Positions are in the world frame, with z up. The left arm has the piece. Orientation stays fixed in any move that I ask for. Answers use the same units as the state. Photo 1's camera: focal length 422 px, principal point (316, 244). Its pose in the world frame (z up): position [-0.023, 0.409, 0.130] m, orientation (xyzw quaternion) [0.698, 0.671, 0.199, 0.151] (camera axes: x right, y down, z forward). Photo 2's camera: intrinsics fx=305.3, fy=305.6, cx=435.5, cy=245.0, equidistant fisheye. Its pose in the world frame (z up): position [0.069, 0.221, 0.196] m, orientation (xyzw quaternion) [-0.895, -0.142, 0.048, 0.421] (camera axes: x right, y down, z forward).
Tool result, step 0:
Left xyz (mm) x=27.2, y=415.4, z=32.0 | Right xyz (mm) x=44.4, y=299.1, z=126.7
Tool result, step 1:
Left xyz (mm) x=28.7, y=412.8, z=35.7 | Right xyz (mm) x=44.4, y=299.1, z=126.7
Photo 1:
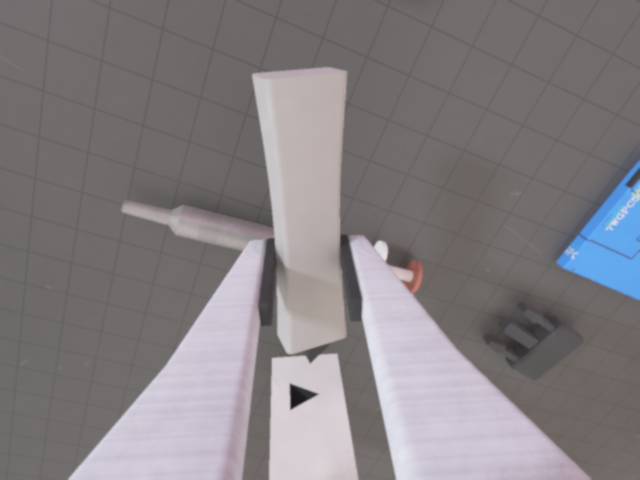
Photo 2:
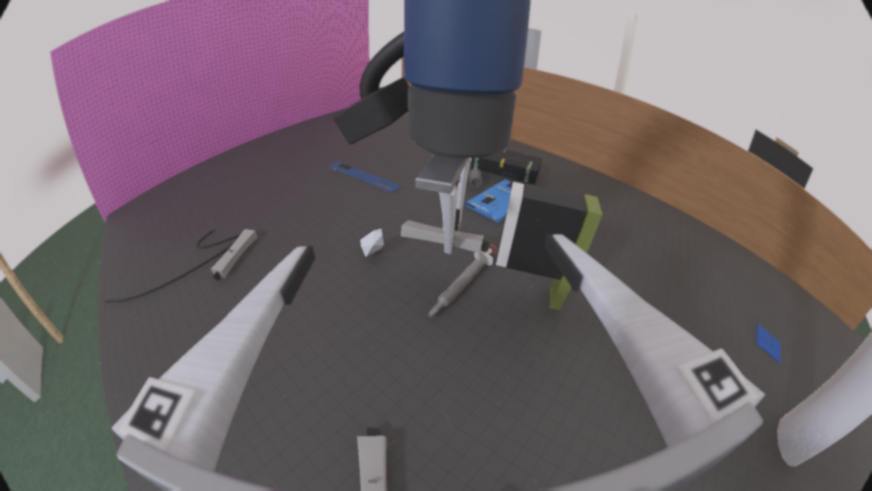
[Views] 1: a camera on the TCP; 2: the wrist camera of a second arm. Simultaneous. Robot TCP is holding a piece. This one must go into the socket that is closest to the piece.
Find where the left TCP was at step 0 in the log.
x=27.2, y=415.4, z=32.0
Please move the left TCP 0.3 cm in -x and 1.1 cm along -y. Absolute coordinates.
x=25.7, y=401.8, z=35.7
